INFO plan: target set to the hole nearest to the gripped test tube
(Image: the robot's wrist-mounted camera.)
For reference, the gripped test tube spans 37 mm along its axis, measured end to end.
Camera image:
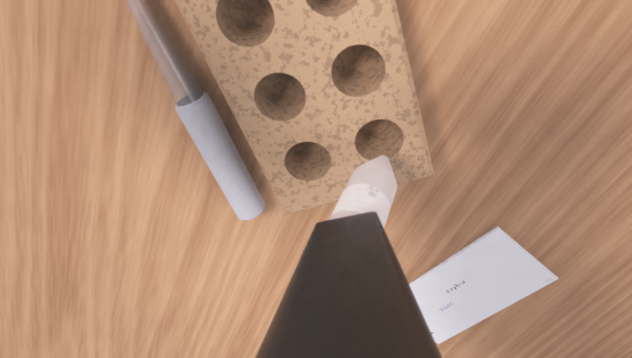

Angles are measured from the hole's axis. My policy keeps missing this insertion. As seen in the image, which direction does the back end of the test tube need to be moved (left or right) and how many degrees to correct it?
Right, 20 degrees
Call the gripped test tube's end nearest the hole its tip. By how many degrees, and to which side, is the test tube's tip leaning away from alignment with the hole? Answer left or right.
20 degrees, right
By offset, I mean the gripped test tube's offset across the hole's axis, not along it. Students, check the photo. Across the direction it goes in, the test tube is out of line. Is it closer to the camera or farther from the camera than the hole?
Farther
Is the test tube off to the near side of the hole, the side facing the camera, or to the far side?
far
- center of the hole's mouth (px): (379, 141)
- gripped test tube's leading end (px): (383, 159)
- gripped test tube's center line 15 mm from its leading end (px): (368, 194)
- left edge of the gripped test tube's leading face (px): (378, 159)
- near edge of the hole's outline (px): (374, 120)
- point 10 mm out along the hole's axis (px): (383, 160)
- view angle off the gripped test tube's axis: 37°
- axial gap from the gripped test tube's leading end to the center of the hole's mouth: 8.2 mm
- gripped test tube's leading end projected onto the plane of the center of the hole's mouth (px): (379, 143)
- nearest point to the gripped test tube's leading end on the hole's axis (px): (382, 156)
